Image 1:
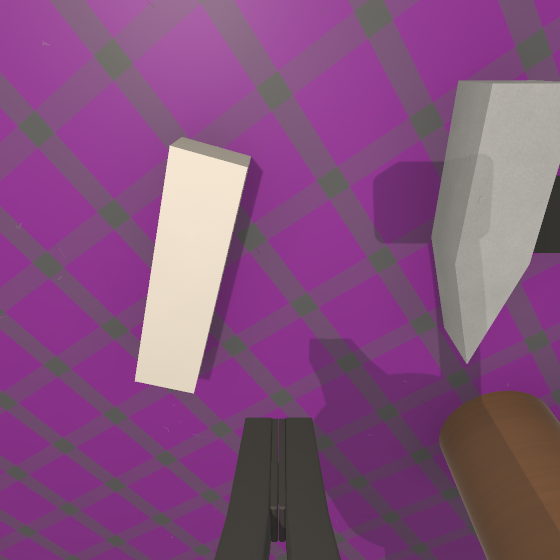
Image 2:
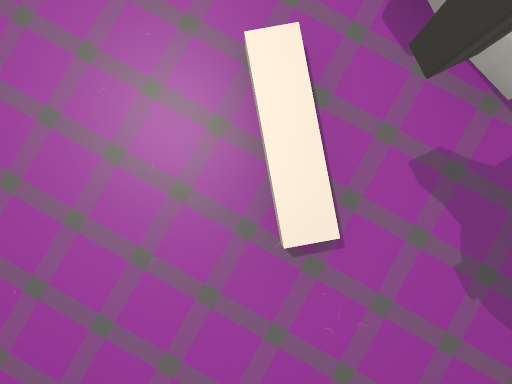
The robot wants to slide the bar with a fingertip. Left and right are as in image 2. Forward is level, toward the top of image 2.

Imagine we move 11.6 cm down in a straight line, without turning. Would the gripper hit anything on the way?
Yes.
